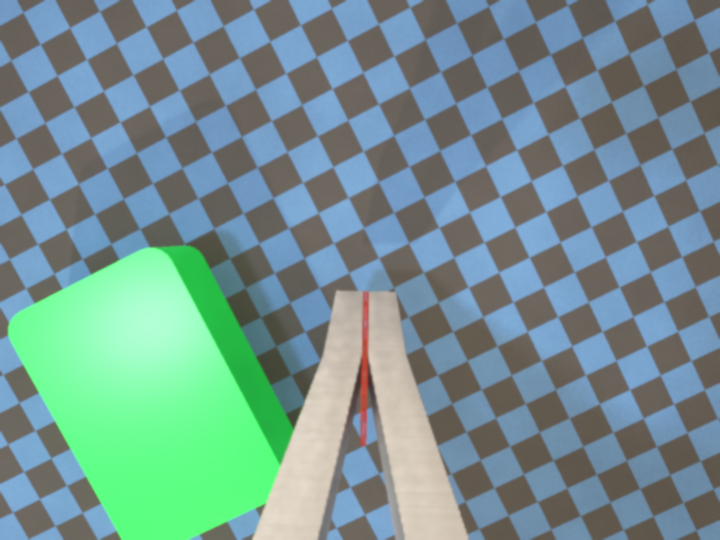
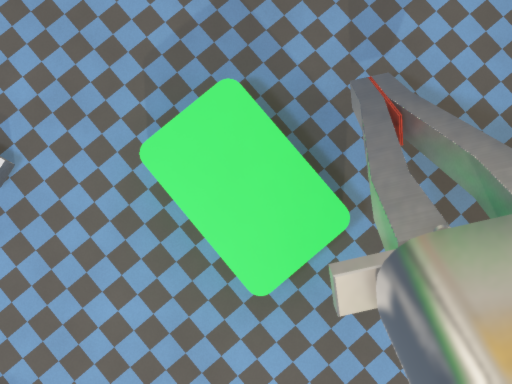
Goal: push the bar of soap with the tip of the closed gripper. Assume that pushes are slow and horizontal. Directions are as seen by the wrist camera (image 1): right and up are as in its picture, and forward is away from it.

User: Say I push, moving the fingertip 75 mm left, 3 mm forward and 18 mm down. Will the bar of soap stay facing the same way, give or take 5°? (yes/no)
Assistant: no
